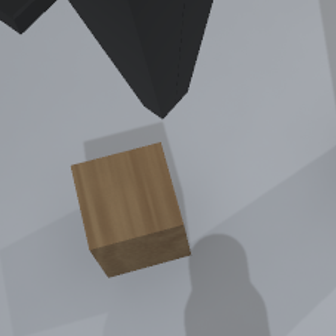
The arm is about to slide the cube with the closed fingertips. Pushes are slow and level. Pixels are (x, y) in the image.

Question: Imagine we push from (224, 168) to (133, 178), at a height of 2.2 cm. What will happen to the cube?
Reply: It slides, and turns counterclockwise by about 40° (seen from above).

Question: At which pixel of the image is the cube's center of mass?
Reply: (133, 212)

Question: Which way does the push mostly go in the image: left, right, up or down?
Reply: left
